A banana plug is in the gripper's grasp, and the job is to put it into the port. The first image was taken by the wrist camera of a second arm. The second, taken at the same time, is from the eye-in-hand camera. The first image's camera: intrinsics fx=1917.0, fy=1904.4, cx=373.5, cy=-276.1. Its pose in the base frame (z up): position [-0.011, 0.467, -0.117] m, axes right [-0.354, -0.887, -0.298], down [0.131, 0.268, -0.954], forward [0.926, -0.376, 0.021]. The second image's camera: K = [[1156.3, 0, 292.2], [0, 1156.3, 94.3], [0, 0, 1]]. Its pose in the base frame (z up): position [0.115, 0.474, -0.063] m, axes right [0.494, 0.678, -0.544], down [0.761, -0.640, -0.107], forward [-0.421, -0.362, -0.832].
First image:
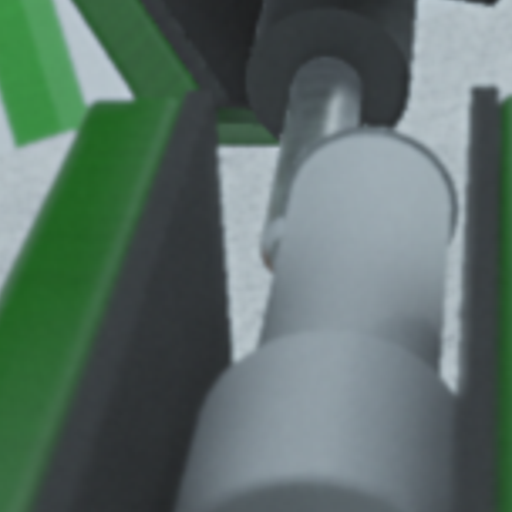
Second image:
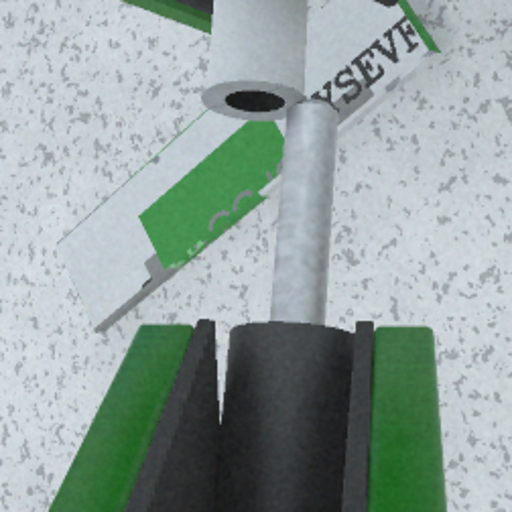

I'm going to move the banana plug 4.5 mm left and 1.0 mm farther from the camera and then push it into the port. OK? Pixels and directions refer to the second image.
Yes. It's already straight, so go ahead.
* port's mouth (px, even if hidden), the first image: (370, 208)
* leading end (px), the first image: (298, 256)
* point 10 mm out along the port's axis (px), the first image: (383, 115)
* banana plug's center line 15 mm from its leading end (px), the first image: (323, 108)
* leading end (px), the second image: (312, 106)
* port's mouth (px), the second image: (254, 101)
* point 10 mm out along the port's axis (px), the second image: (247, 224)
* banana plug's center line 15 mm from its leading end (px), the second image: (299, 295)
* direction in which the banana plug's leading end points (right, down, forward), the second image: [0.07, -0.91, 0.40]
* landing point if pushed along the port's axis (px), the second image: (313, 99)
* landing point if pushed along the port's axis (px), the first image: (297, 262)
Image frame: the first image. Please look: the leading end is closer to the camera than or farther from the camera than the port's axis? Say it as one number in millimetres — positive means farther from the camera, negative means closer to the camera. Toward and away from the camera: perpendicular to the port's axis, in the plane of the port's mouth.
3.6
